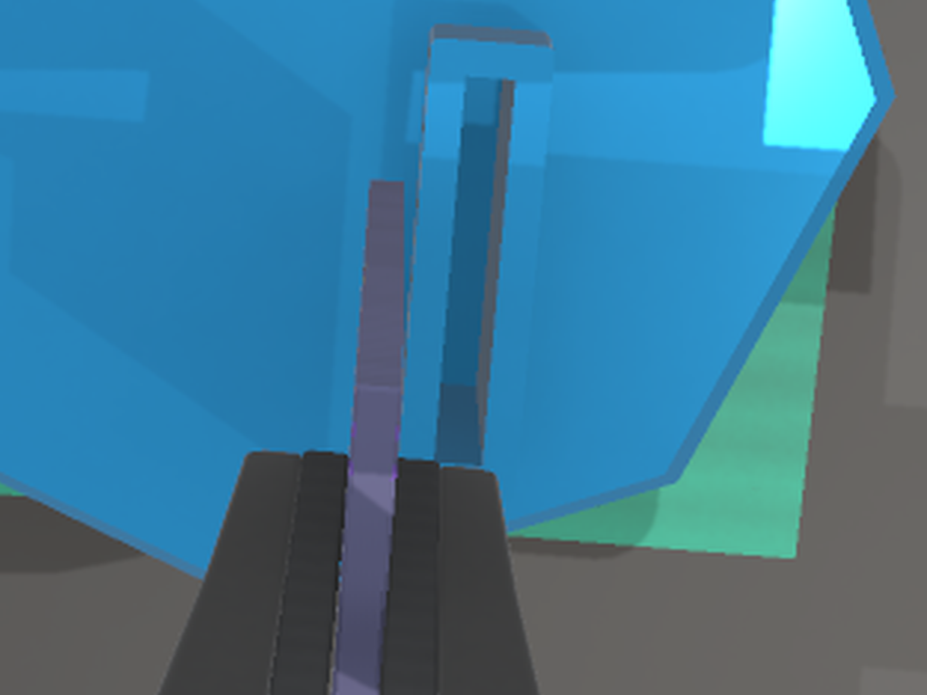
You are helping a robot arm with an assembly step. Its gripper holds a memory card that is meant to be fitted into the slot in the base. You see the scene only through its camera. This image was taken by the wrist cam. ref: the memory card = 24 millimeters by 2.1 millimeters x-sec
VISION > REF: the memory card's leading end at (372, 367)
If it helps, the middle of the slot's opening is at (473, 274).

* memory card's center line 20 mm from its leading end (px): (365, 518)
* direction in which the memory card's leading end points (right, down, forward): [0.02, -0.15, 0.99]
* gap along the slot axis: 1.6 mm
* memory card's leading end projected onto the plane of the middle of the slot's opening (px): (373, 357)
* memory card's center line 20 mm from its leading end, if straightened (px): (362, 518)
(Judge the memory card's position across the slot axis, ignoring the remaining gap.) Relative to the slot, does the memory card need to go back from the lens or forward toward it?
Forward toward the lens, 5.4 mm.
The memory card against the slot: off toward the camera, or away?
away
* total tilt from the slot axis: 0.4°
